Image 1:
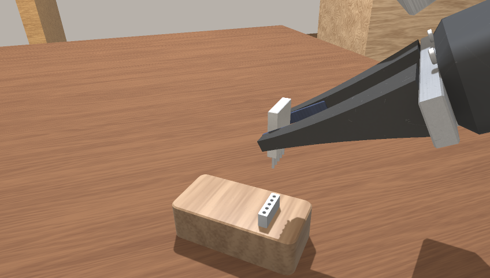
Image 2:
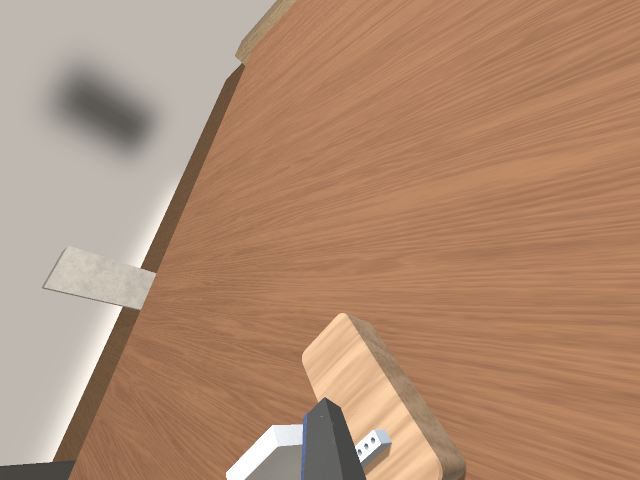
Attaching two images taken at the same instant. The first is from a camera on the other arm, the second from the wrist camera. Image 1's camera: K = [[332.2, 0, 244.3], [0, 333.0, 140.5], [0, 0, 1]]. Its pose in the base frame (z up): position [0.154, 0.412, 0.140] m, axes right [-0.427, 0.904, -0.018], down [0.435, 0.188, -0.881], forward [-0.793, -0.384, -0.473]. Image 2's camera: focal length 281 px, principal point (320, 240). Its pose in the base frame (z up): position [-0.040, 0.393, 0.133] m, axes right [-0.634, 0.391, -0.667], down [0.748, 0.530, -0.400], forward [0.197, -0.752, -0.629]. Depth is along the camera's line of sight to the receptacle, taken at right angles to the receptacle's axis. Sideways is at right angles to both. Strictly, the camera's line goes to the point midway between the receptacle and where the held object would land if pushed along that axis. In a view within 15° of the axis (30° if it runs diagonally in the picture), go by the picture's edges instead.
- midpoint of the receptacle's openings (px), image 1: (269, 204)
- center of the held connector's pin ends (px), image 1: (278, 160)
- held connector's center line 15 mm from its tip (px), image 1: (279, 133)
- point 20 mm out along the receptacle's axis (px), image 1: (270, 171)
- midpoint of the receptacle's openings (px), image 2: (359, 452)
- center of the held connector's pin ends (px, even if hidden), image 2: (332, 450)
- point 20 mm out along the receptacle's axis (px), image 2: (322, 457)
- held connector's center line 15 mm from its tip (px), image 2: (296, 454)
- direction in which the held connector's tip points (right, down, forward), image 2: [0.67, 0.40, 0.63]
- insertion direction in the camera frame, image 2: [0.67, 0.40, 0.63]
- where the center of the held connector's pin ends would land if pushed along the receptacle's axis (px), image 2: (374, 446)
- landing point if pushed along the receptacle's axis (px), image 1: (276, 197)
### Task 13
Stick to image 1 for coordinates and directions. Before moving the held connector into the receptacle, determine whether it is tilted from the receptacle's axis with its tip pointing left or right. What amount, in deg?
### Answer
0°
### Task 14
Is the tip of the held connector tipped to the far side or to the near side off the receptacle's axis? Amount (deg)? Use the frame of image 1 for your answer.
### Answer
0°
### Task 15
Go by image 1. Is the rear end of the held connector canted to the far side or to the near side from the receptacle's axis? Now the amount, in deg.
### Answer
0°
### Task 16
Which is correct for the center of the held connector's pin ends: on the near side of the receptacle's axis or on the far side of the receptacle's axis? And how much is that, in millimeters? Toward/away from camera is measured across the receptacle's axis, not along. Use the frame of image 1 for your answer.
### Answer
5.8 mm to the far side
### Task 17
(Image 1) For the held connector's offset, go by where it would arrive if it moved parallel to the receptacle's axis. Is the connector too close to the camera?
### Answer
No.
